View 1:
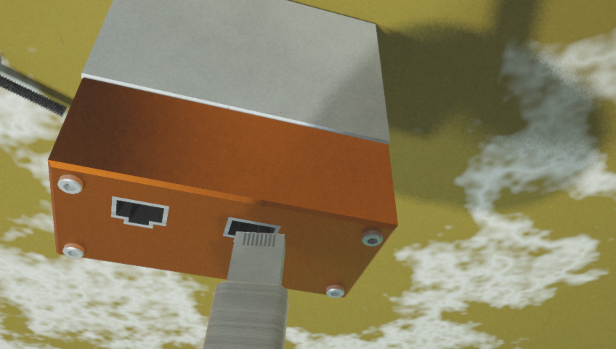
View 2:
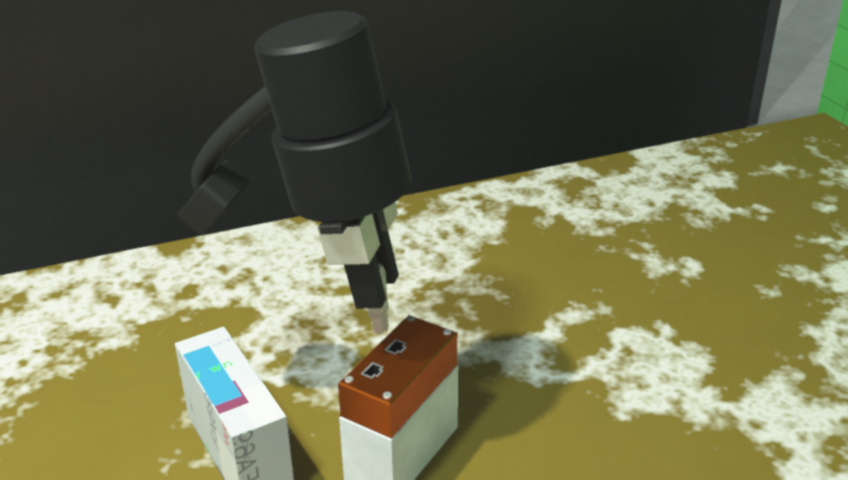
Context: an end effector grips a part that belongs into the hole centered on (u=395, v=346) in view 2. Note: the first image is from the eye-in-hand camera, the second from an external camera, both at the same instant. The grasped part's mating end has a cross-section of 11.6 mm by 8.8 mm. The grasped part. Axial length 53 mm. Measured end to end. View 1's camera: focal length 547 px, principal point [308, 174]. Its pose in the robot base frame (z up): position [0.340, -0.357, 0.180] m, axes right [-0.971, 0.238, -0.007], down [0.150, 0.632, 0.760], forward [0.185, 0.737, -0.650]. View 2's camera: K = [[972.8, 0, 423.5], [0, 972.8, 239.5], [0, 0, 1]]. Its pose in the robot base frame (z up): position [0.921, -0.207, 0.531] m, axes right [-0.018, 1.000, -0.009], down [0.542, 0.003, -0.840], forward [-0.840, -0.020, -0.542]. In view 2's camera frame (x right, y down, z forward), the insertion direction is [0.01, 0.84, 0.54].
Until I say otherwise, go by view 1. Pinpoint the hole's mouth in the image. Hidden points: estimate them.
[251, 231]

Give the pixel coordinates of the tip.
[261, 240]

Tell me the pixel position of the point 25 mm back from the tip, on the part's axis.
[246, 336]

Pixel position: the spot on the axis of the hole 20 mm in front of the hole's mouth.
[245, 297]

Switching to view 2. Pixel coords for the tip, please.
[380, 328]

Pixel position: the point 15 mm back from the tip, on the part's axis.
[378, 312]

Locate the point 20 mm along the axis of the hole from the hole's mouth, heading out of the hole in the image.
[394, 324]

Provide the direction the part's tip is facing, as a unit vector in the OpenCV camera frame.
[0.06, 0.81, 0.58]

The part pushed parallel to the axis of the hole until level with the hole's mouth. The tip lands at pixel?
[381, 340]

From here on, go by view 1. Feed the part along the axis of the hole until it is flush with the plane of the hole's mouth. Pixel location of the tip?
[263, 204]

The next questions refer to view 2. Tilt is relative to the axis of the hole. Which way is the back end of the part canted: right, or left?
It's canted left.

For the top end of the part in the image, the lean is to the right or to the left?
left

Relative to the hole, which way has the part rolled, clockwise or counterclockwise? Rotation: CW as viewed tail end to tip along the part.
counterclockwise

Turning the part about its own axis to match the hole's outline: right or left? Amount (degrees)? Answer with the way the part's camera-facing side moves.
left, 16°

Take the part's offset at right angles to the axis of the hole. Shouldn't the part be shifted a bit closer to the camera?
Yes

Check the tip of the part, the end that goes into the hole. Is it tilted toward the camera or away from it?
Away from it

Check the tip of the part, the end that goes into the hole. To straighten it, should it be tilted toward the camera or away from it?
Toward the camera

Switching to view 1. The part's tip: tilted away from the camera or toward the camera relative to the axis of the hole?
away
